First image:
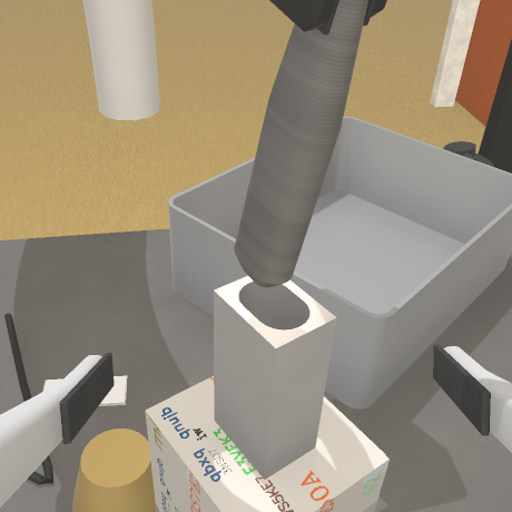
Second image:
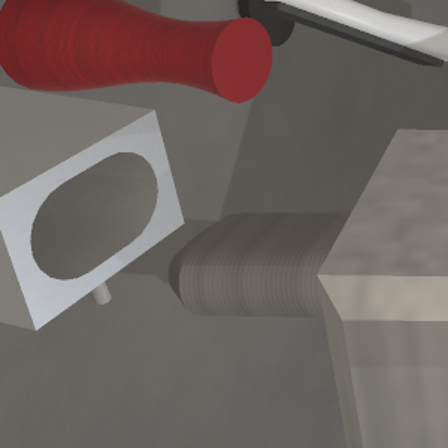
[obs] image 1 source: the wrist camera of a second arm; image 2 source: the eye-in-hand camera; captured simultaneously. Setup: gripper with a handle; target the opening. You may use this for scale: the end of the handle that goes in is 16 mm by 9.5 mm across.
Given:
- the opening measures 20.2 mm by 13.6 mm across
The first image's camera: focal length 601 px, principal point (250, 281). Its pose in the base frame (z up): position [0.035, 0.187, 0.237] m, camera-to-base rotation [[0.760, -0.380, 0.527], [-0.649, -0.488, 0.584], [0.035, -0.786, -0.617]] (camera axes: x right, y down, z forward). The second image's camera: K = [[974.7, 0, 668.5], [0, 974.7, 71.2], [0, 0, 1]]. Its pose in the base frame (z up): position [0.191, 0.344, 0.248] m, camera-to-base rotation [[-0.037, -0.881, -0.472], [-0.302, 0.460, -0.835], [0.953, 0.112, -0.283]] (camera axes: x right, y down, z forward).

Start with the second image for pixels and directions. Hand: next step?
Tilt the handle's back end 9.6 degrees down in the image and 2.5 degrees toward the camera, pivoting on its leading end. Move the handle 3.7 mm up in the image and 4.9 mm toward the camera. Then push it straight in.
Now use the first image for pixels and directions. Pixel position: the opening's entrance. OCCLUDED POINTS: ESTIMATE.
(273, 303)
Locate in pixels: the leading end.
(259, 273)
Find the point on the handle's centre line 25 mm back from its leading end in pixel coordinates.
(285, 181)
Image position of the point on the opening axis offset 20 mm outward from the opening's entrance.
(278, 236)
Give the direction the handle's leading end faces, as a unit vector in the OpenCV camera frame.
[-0.20, 0.73, 0.65]
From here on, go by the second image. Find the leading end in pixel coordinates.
(192, 262)
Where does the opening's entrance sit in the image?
(98, 214)
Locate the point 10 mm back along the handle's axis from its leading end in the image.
(259, 262)
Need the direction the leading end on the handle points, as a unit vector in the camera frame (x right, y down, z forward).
[-0.98, 0.03, 0.19]
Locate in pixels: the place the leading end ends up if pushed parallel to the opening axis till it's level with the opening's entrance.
(117, 247)
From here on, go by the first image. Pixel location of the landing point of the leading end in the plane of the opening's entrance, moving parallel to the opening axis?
(257, 315)
